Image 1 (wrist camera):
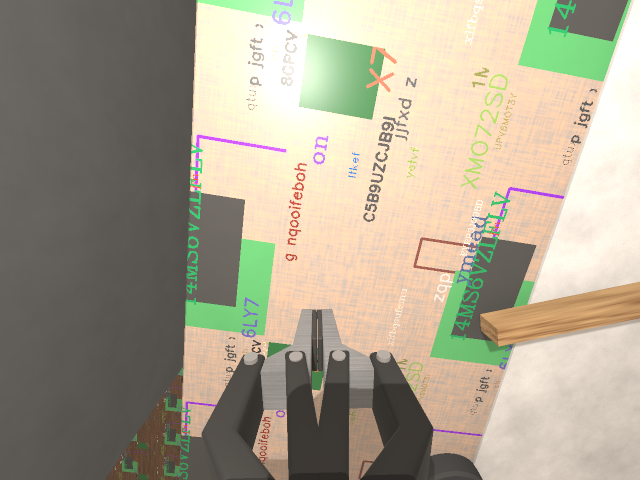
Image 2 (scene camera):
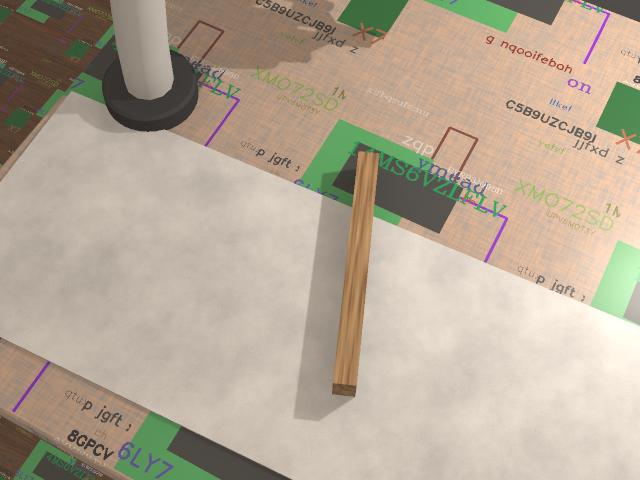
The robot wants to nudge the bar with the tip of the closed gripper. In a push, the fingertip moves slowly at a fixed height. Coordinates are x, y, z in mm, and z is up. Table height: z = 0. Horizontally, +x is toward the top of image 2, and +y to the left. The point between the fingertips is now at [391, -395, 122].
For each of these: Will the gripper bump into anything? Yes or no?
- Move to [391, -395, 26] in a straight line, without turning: No
